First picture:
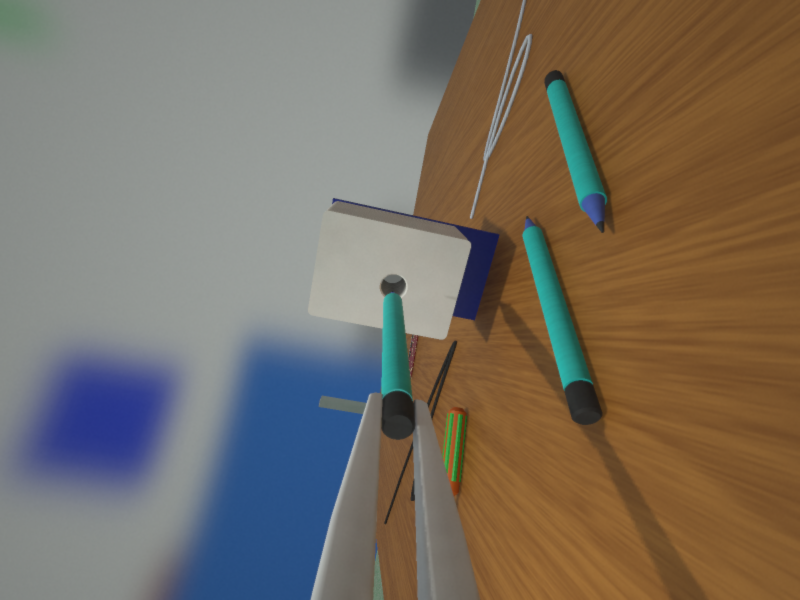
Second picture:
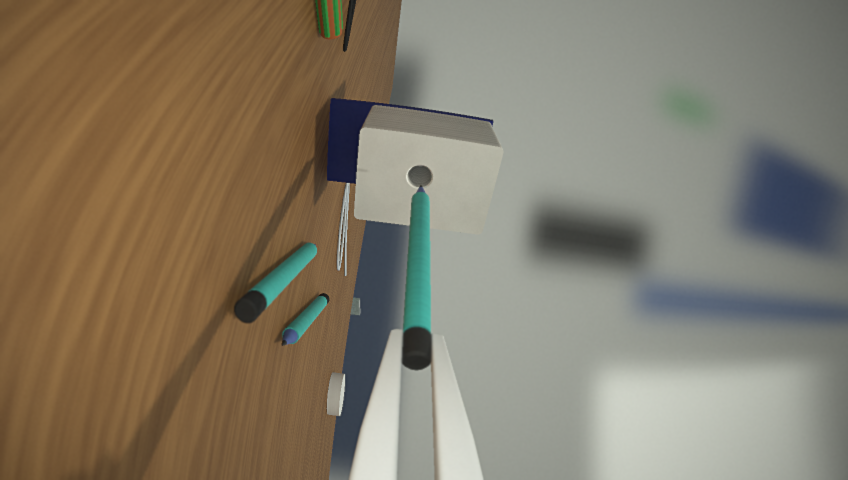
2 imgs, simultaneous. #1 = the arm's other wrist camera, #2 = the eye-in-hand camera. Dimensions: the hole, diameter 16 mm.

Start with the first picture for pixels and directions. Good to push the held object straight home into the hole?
Yes. It's lined up and straight, so push it straight in.
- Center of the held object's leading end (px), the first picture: [392, 291]
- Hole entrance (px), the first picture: [393, 286]
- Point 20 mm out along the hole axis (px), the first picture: [394, 296]
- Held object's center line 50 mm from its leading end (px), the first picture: [393, 322]
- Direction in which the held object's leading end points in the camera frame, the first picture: [-0.04, -0.33, 0.94]
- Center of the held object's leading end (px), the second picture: [420, 185]
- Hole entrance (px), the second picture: [419, 177]
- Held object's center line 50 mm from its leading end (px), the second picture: [419, 228]
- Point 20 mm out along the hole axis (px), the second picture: [419, 190]
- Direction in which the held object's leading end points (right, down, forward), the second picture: [0.01, -0.58, 0.81]
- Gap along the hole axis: 12.1 mm
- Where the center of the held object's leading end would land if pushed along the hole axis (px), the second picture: [421, 177]
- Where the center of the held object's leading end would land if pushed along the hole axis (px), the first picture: [392, 286]
